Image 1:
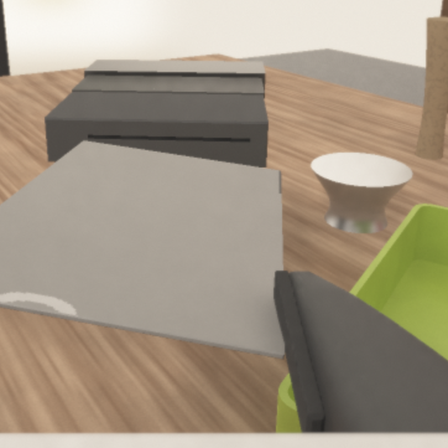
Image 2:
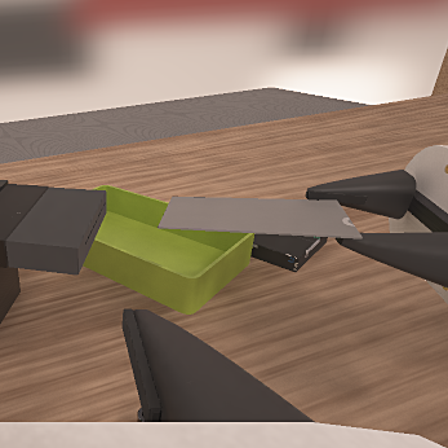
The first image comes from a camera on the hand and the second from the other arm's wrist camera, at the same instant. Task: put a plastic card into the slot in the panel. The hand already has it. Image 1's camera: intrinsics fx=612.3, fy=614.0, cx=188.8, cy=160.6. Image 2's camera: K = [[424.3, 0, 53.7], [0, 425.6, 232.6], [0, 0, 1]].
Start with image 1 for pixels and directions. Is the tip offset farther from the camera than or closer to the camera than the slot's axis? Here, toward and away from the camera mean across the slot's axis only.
Closer
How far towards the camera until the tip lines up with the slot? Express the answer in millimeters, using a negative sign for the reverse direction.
-8.6
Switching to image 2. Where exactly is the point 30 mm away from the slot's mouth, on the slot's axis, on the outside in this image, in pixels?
(148, 226)
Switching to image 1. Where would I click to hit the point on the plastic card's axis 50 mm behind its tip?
(141, 224)
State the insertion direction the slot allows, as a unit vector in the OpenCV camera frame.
[0.07, -0.33, 0.94]
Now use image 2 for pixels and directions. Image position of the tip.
(165, 210)
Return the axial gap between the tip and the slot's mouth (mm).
38.1 mm
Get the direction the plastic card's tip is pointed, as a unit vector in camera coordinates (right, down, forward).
[-0.92, -0.06, 0.38]
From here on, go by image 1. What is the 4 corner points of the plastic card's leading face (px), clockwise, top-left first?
(88, 141), (275, 169), (275, 172), (88, 144)
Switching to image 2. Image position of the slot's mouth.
(95, 222)
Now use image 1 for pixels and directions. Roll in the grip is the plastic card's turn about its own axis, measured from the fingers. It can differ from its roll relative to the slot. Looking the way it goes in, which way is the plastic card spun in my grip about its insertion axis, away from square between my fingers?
Clockwise
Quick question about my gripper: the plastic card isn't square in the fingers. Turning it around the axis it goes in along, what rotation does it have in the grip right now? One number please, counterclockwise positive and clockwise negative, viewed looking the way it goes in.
-7°
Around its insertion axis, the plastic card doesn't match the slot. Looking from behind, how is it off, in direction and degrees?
Clockwise by 6°
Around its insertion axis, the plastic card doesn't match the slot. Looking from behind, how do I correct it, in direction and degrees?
Counter-clockwise by 6°
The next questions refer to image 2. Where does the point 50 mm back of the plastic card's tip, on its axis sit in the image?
(265, 214)
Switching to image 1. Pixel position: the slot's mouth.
(168, 138)
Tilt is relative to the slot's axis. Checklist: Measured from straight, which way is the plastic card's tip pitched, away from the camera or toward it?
The tip is pitched 3° away from the camera.
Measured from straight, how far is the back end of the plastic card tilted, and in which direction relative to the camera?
3°, toward the camera
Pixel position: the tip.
(180, 156)
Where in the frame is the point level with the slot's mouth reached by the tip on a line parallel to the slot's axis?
(190, 118)
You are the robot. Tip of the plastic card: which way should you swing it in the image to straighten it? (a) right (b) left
b
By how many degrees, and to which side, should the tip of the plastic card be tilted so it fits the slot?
5° to the left
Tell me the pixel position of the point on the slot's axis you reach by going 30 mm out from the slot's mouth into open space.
(158, 170)
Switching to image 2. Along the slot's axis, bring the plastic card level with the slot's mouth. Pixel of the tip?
(98, 205)
